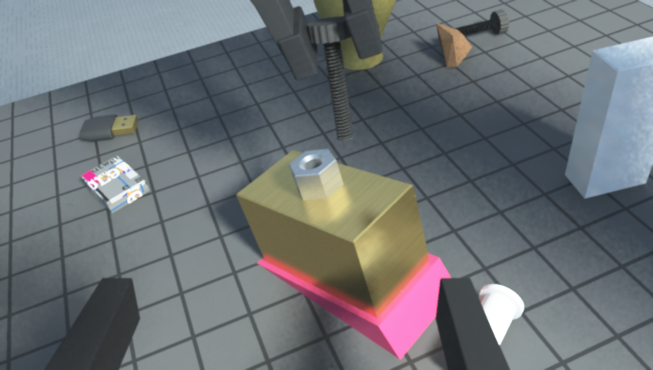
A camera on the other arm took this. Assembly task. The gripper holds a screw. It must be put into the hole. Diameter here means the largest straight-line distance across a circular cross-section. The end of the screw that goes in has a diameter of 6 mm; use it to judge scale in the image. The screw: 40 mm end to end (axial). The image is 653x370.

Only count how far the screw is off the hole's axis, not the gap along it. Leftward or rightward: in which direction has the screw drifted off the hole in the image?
Rightward
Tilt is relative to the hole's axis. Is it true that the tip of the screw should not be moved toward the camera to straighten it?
Yes
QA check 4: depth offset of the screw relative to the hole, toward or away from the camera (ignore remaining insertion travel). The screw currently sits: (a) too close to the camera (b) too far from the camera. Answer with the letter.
a
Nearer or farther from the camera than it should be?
nearer
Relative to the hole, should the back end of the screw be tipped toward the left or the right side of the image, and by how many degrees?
Toward the left side, 8 degrees
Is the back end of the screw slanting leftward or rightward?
It slants rightward.
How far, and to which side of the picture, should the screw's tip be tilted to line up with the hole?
8° to the right
